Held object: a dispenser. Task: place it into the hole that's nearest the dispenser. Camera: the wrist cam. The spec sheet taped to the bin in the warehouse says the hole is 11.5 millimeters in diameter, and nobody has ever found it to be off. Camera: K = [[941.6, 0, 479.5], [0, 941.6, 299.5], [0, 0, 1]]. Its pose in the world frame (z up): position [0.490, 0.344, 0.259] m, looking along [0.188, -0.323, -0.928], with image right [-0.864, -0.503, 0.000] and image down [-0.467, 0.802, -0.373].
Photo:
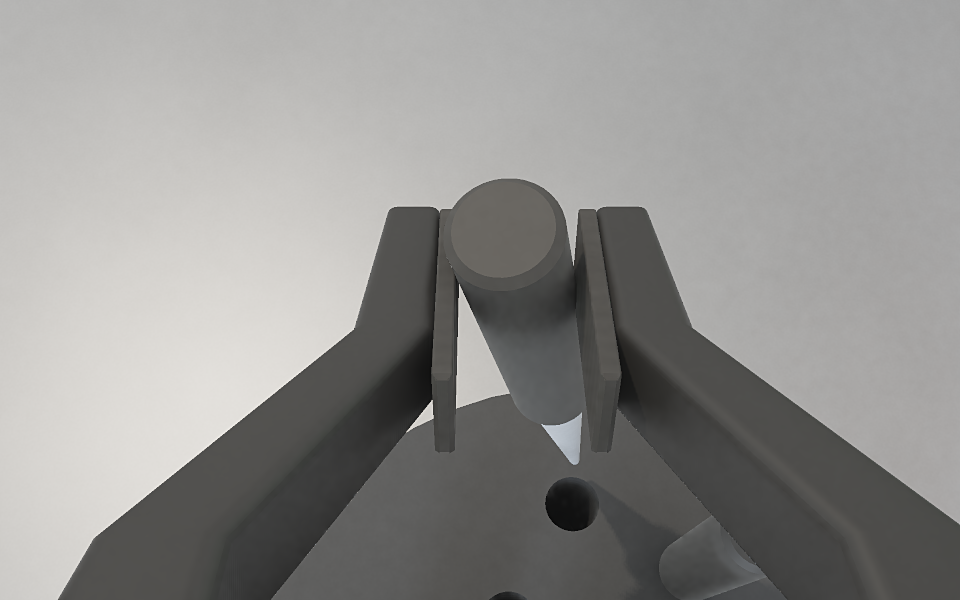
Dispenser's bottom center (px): [574, 459]
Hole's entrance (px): [572, 503]
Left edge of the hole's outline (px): [545, 503]
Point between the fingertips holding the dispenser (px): [516, 245]
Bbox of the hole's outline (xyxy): [545, 477, 598, 531]
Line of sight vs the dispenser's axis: 13°
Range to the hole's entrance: 20.7 cm
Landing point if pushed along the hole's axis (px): [569, 471]
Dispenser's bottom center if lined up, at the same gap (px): [577, 494]
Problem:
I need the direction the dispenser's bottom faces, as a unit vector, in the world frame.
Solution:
[-0.14, -0.08, -0.99]
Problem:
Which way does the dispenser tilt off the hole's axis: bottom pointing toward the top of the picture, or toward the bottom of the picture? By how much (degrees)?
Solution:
0°
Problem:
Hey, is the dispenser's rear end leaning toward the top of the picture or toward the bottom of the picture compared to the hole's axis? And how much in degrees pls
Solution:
0°
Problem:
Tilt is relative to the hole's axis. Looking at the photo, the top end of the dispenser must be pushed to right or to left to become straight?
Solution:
right
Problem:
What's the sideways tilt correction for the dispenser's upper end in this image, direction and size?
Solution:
Right, 9°
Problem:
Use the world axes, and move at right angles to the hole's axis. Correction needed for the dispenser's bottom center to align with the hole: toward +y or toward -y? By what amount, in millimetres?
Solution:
6.0 mm +y
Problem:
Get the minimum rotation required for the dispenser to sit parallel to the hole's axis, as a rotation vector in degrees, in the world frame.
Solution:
[5, -8, 0]
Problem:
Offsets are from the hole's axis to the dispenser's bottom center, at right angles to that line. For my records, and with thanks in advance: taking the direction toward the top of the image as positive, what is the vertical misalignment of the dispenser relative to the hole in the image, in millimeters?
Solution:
+7.0 mm
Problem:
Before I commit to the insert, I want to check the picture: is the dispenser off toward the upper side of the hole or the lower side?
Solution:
It's off toward the upper side in the picture.
